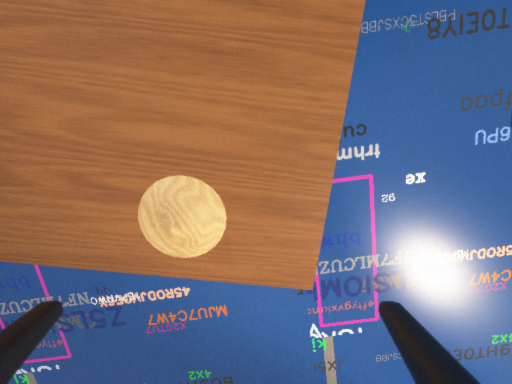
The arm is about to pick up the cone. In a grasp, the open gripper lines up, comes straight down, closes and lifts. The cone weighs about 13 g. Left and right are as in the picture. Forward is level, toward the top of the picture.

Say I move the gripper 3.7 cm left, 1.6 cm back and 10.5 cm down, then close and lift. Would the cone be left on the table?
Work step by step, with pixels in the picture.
Open fingertips: (100, 226) and (257, 226)
Their height above the table: 1.3 cm
Way in: clear.
The fingers overlap it by 0.9 cm from their tips.
They meet a corner or a slope.
That's too steep for friction to hold.
Answer: Yes
